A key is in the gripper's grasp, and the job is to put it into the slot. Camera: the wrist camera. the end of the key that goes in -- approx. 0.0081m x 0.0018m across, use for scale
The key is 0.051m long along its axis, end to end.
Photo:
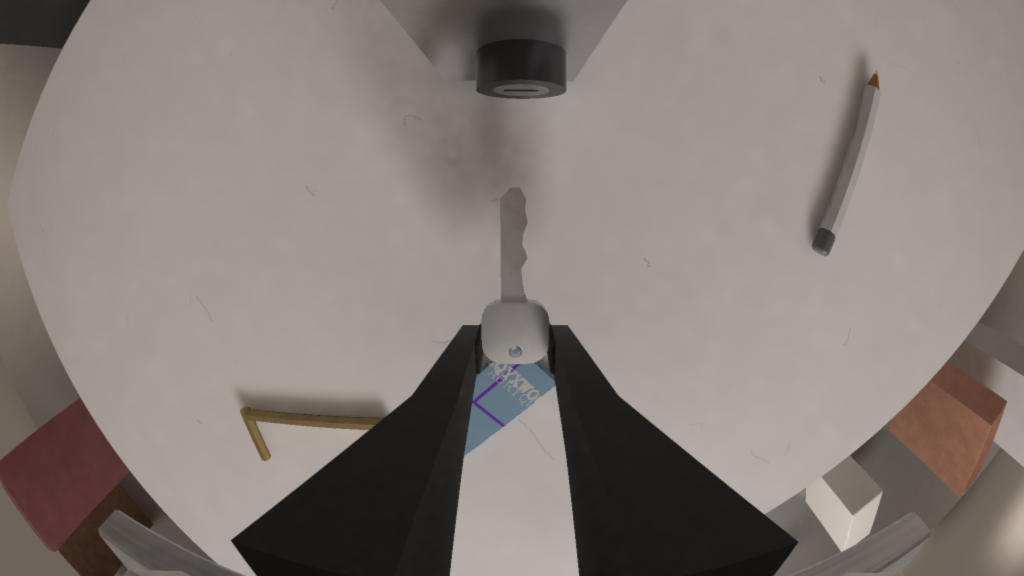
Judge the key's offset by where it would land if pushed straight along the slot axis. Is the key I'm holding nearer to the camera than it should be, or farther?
It's farther than it should be.
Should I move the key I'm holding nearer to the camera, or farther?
I should move it nearer.
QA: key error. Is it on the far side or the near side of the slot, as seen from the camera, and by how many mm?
Far side, 5 mm
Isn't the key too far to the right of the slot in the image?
No
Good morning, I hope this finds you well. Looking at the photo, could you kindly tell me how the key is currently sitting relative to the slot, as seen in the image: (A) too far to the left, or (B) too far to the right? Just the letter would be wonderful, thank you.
A
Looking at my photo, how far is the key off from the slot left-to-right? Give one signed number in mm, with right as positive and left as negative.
-1 mm
